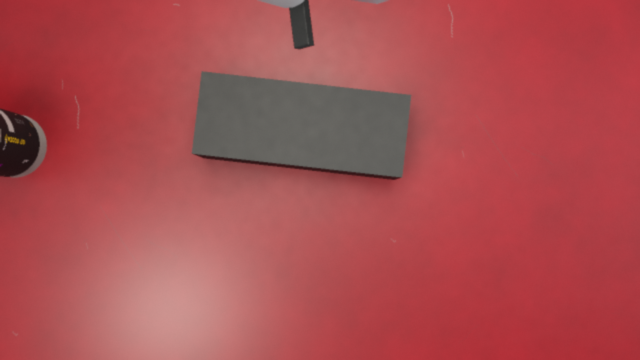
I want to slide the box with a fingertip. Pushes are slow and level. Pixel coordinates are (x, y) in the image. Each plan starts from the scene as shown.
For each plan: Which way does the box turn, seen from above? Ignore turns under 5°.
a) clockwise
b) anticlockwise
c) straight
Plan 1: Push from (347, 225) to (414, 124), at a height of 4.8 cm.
b
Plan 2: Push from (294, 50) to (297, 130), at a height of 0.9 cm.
b
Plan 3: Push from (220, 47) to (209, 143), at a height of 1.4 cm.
b
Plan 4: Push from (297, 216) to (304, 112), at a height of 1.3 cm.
c
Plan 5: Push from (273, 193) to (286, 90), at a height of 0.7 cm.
a
